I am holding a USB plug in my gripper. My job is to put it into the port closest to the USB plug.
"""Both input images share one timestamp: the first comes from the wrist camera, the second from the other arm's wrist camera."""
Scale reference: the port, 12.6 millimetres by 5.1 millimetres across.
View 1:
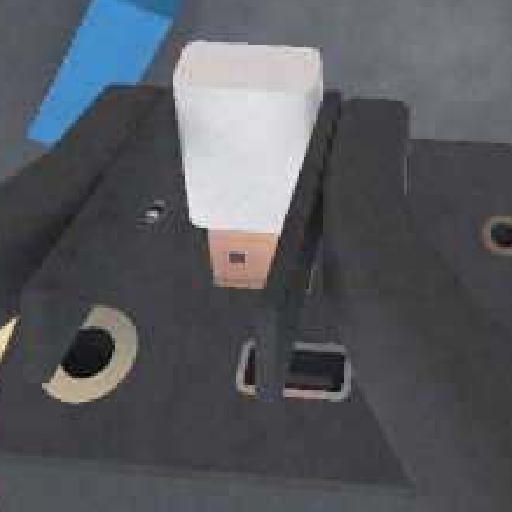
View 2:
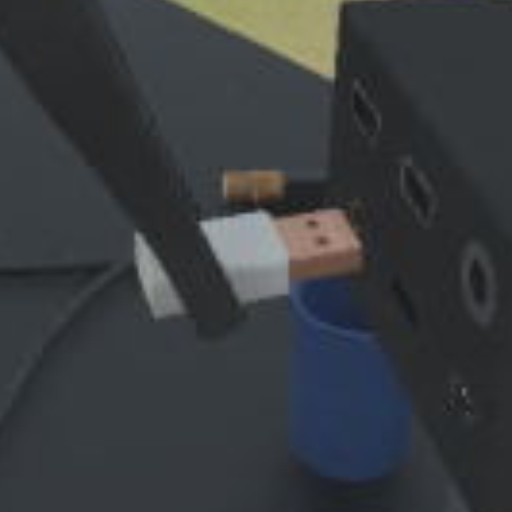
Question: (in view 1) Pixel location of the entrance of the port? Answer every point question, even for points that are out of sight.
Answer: (295, 368)
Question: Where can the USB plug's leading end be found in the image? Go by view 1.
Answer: (265, 274)
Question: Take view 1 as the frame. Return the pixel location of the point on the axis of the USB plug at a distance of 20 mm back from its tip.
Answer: (255, 159)
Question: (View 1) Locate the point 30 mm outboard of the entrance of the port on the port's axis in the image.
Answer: (281, 224)
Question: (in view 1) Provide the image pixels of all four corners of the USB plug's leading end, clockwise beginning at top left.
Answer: (221, 255), (315, 262), (310, 293), (213, 286)
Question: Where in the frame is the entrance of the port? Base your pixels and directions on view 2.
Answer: (416, 191)
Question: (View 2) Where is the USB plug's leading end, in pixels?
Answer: (351, 238)
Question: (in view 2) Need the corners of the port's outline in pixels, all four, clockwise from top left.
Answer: (405, 158), (431, 197), (428, 224), (402, 185)
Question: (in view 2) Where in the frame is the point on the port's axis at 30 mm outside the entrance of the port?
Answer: (237, 208)
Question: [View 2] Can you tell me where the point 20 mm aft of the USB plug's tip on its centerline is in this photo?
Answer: (230, 259)
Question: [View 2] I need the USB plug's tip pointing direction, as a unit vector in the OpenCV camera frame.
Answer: [0.97, -0.16, 0.16]
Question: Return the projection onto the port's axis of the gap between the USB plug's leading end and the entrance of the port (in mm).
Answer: 12
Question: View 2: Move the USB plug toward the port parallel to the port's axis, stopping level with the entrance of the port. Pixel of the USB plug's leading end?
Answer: (422, 231)
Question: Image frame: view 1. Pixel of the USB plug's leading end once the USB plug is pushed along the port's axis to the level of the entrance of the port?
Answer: (271, 327)
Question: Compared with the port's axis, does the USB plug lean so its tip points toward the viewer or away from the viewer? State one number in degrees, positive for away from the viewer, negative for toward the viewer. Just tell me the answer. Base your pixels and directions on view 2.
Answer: -3
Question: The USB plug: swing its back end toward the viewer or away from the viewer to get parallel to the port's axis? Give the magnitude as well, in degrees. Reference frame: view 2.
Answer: 3 degrees toward
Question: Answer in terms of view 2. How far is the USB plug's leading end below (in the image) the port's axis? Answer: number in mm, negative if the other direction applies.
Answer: 7
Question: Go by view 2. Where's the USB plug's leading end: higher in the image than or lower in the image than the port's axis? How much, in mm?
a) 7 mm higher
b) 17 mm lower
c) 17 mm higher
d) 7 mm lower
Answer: d
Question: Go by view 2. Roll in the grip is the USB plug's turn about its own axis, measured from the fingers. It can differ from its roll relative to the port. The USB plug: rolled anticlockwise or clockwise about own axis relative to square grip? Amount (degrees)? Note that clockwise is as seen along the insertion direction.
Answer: 0 degrees
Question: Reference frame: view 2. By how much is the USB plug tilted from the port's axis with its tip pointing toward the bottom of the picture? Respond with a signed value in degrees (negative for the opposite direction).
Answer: -4
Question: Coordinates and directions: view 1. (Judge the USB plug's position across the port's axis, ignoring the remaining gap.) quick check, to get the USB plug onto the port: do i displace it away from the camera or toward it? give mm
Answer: toward the camera, 6 mm
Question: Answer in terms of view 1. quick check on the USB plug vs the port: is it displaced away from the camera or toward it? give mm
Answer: away from the camera, 6 mm
